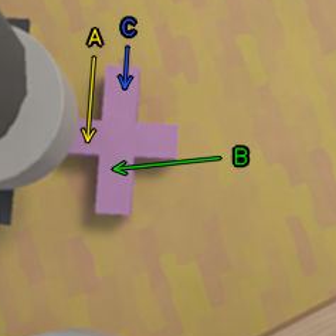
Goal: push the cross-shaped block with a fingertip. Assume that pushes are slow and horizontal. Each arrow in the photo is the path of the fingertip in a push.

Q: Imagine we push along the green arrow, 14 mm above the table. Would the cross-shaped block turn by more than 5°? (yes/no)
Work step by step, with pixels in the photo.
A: The push goes from (220, 158) to (113, 169).
In the photo, it goes mostly left.
The center of mass is at (119, 140).
The push's line passes below the center of mass.
Pushing left, below the center of mass, turns it clockwise.
Answer: yes
